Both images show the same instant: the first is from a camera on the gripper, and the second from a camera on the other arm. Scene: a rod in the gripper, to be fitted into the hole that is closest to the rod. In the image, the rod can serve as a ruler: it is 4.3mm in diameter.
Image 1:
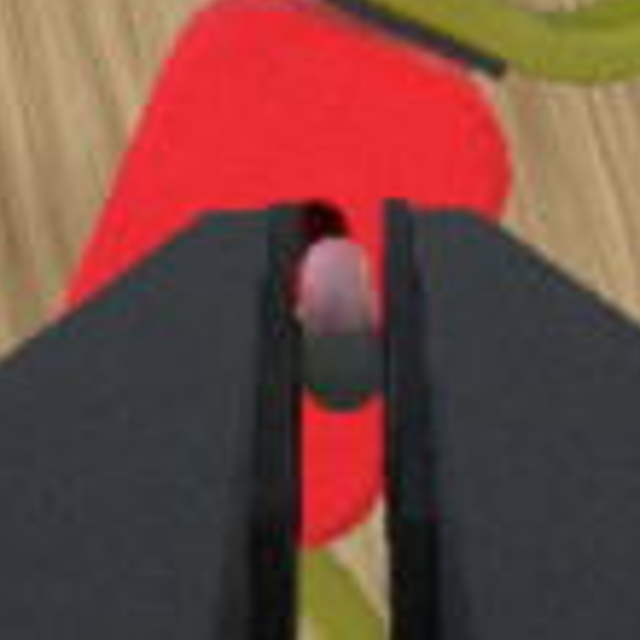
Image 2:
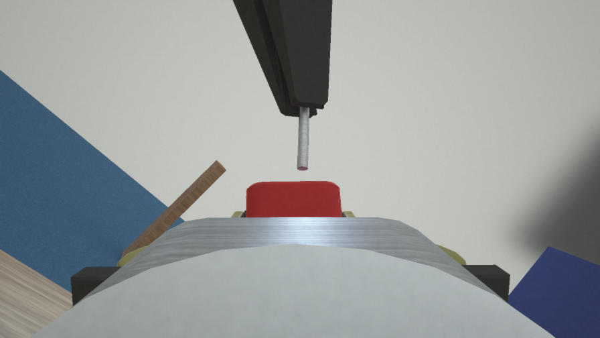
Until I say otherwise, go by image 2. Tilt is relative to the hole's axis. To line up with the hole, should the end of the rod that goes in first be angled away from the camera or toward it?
away

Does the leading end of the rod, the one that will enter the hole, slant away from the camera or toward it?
toward

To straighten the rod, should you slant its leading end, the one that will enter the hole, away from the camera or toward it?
away

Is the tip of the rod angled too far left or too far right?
Too far left

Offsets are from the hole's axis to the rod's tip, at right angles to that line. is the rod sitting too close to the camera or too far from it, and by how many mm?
too close to the camera, 1.5 mm

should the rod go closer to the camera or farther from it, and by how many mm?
farther from the camera, 1.5 mm
